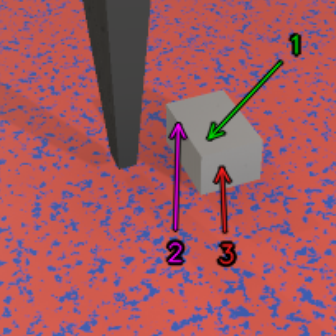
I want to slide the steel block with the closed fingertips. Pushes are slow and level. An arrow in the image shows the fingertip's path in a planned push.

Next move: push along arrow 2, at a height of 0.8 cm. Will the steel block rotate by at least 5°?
Yes
